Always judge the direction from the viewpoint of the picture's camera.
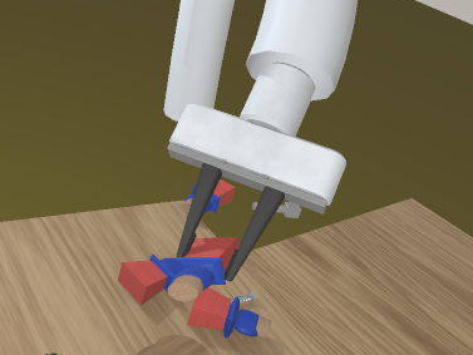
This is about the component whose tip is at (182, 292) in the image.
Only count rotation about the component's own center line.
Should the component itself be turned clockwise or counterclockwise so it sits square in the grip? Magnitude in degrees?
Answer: clockwise, 25°
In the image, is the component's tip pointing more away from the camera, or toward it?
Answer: toward
